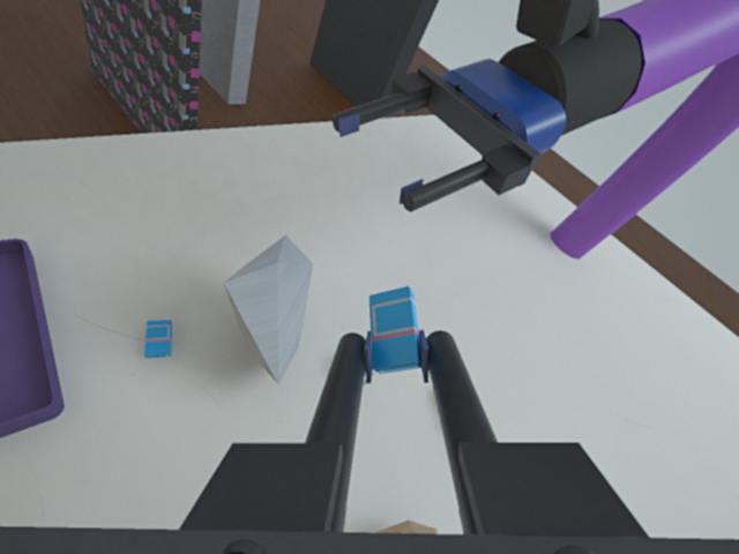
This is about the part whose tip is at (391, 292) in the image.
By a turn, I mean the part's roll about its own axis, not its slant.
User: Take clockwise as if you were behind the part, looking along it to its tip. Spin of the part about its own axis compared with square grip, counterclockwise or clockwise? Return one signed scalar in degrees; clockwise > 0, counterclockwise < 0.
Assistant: -18

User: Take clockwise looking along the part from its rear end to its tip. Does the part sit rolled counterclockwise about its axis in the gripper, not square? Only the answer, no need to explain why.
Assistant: yes

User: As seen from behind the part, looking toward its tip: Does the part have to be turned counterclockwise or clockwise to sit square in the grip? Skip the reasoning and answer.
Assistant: clockwise

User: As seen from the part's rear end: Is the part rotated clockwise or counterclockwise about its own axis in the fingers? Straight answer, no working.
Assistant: counterclockwise

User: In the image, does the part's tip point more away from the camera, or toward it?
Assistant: away
